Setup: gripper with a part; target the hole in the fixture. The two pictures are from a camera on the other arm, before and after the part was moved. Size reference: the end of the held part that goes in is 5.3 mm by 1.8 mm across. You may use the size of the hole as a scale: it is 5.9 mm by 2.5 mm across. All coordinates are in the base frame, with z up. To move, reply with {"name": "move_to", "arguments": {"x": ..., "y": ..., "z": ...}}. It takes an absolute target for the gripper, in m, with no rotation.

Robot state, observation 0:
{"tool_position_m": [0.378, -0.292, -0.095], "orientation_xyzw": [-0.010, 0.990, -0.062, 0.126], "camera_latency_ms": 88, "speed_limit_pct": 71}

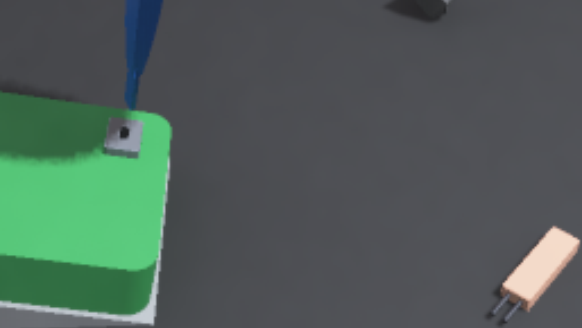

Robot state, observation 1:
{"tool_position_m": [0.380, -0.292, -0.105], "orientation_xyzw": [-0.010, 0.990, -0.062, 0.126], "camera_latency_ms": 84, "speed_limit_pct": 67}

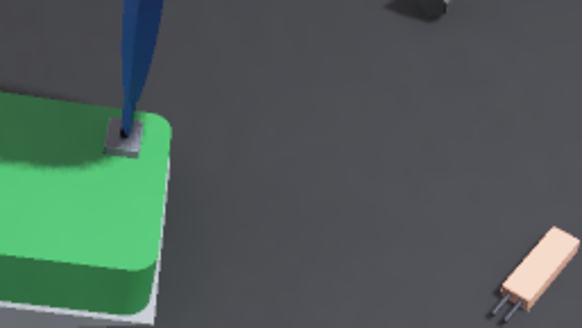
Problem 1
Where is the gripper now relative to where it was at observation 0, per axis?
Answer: [0.002, 0.000, -0.010]
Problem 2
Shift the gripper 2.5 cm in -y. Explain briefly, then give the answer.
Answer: Now at [0.380, -0.292, -0.105]
Move by [0.000, -0.025, 0.000]
x: 0.380 + 0.000 = 0.380
y: -0.292 - 0.025 = -0.317
z: -0.105 + 0.000 = -0.105
Answer: {"name": "move_to", "arguments": {"x": 0.380, "y": -0.317, "z": -0.105}}
